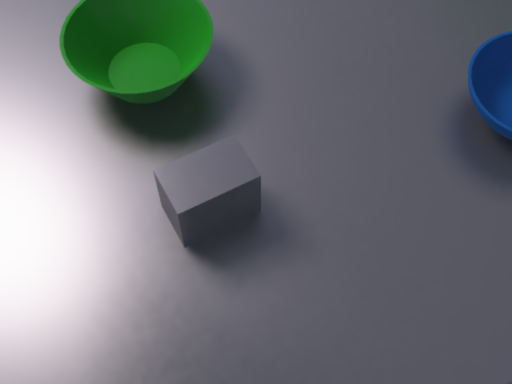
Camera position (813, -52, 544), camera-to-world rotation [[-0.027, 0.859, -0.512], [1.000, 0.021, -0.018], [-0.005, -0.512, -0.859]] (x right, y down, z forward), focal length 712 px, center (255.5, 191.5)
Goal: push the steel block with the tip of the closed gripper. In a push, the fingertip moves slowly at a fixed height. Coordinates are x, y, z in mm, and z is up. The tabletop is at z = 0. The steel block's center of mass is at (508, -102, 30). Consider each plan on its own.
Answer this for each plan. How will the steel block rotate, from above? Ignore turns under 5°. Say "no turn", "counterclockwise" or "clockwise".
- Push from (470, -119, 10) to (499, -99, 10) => clockwise
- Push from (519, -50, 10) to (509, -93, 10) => counterclockwise
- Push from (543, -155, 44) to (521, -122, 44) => no turn
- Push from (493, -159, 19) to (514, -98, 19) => counterclockwise
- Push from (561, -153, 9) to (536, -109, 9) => counterclockwise
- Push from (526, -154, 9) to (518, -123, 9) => no turn
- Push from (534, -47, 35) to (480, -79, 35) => counterclockwise
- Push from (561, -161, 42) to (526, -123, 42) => no turn
